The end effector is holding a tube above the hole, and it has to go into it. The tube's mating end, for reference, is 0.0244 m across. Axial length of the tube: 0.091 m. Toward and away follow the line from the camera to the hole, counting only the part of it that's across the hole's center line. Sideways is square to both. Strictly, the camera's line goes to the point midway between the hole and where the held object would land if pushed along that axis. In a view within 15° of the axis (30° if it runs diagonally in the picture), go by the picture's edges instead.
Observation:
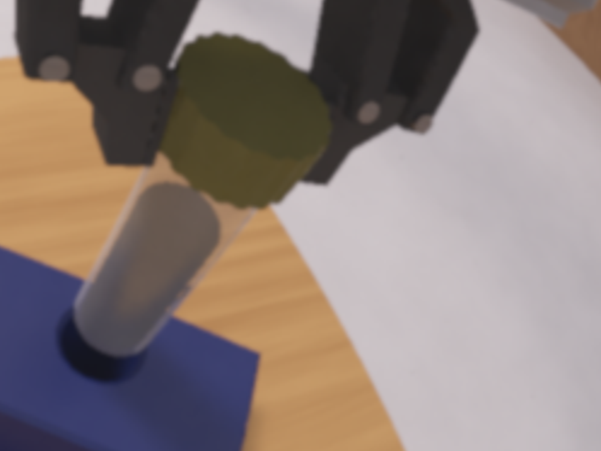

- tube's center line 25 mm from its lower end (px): x=142, y=275
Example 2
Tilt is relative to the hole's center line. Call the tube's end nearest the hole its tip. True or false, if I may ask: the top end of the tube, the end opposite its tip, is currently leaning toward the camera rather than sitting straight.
True
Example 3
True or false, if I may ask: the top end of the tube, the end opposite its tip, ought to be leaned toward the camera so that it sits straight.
False
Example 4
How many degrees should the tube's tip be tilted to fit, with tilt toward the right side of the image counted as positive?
4°
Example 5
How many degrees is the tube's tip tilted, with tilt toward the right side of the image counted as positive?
-4°
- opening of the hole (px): x=102, y=341
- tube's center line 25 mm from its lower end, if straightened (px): x=140, y=265
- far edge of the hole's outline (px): x=117, y=311
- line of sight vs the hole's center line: 34 degrees
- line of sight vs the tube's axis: 31 degrees
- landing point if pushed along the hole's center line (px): x=102, y=341
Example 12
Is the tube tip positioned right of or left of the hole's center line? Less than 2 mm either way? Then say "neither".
neither
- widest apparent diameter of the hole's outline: 83 px
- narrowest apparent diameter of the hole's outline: 69 px
